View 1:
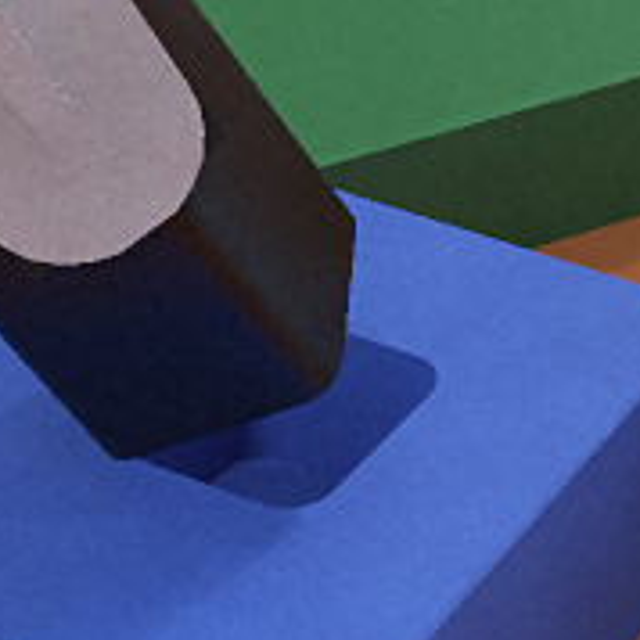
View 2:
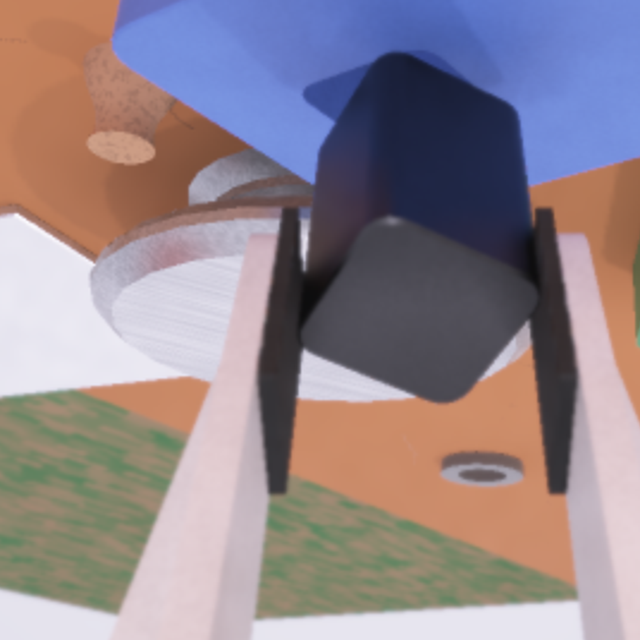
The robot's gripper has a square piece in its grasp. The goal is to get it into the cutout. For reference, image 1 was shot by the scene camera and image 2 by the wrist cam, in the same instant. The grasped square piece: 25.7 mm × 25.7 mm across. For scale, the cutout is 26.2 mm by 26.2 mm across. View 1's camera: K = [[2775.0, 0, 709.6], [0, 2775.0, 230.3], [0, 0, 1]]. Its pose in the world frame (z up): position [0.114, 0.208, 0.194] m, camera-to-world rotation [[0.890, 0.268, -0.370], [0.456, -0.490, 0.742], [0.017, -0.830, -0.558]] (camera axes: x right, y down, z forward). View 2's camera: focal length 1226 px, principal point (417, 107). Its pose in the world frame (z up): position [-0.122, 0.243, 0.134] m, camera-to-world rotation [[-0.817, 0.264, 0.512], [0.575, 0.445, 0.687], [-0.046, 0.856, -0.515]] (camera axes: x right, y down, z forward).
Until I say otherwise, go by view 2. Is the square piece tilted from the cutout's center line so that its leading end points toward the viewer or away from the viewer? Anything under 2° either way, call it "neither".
away
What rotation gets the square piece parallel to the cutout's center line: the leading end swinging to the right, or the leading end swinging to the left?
right
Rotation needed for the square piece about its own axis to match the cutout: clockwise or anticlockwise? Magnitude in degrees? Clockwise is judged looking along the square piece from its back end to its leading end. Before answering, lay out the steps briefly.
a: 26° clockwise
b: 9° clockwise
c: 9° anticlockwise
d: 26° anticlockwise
Across its leading end, its midline runs from (349, 105) to (484, 168)
Matched to the cutout, that would run from (372, 82) to (460, 189)
So it's rolled about 26° anticlockwise
=> a
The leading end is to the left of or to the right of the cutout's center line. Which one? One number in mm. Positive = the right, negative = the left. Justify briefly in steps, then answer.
Leading end at (418, 137), cutout at (404, 105)
Gap along the axis ≈ 6.9 mm
Pushed straight in, it lands at (419, 100)
Its miss has a component of 15.2 px to the right
Scale that way ≈ 6.19 px/mm
Offset = 15.2 / 6.19 = 2.5 mm
=> 2.5
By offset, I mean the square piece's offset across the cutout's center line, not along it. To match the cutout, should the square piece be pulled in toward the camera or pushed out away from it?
Pushed out
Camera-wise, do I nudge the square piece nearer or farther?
farther
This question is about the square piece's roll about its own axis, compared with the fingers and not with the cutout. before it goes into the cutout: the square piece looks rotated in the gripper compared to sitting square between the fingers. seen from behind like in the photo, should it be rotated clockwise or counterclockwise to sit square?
counterclockwise
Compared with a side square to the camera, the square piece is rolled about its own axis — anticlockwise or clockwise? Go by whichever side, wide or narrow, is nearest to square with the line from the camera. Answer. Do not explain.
clockwise
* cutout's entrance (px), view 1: (267, 401)
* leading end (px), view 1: (234, 334)
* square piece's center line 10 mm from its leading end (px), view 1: (179, 267)
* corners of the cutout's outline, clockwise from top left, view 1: (73, 435), (234, 294), (455, 368), (304, 520)
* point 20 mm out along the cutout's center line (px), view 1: (252, 228)
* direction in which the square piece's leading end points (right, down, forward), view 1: [0.40, 0.65, 0.64]
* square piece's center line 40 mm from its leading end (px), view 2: (418, 308)
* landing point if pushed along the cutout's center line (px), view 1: (239, 392)
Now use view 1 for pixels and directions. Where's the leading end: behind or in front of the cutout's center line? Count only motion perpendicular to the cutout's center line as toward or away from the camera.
behind
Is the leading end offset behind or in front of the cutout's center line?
behind
